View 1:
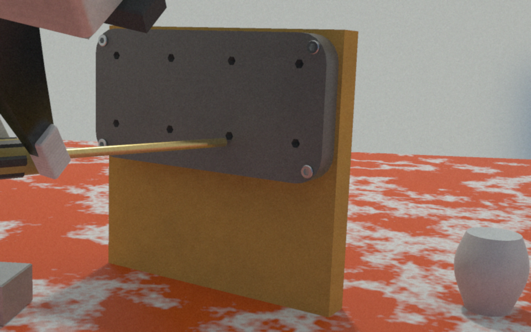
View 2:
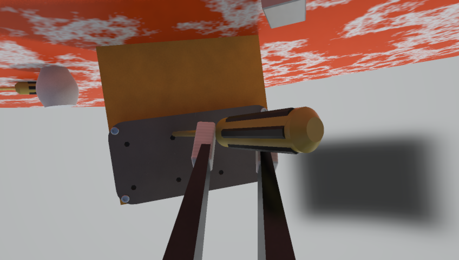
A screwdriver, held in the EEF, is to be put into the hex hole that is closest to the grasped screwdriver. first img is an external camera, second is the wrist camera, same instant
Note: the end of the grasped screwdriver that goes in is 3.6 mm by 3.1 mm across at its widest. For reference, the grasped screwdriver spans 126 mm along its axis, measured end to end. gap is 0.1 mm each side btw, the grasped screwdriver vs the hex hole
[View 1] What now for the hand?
Tilt the screwdriver's tail end 3 degrees toward the bottom of the picture and 19 degrees nearer to the camera, pivoting on its tip. Twist it 10 degrees anticlockwise, as seen from its tail end. Shift the screwdriver 2.2 mm toward the top of the picture and 2.0 mm nearer to the camera. Then guide it straight in.
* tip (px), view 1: (225, 142)
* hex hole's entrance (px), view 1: (229, 136)
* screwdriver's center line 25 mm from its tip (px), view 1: (173, 145)
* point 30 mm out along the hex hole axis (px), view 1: (184, 142)
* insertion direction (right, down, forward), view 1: [0.52, -0.12, 0.85]
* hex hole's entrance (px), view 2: (172, 137)
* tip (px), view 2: (174, 133)
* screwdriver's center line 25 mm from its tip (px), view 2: (186, 133)
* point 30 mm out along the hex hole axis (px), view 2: (169, 141)
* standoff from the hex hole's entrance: 0.7 mm
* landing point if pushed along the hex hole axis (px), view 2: (174, 133)
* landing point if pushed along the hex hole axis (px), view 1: (226, 141)
